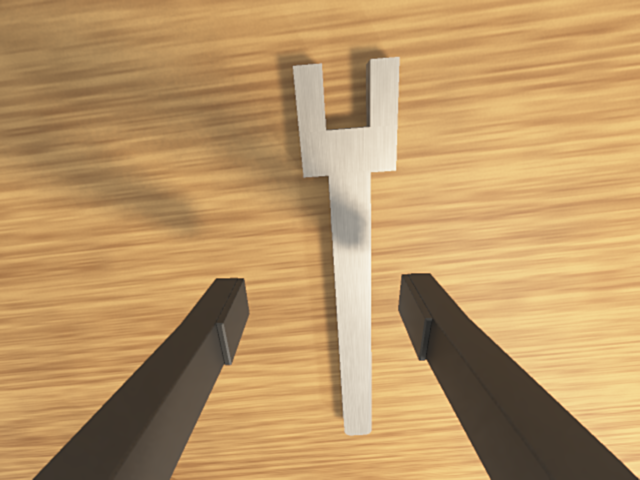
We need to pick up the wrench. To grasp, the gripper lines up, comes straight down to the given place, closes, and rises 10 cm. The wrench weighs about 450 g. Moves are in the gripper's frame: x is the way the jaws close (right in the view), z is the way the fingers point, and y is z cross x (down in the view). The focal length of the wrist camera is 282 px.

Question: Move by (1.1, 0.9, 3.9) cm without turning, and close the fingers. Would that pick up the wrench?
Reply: Yes

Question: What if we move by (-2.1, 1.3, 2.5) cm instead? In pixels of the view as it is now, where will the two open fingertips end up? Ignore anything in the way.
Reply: (220, 289) and (342, 286)

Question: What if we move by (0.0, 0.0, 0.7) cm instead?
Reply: (250, 287) and (395, 283)
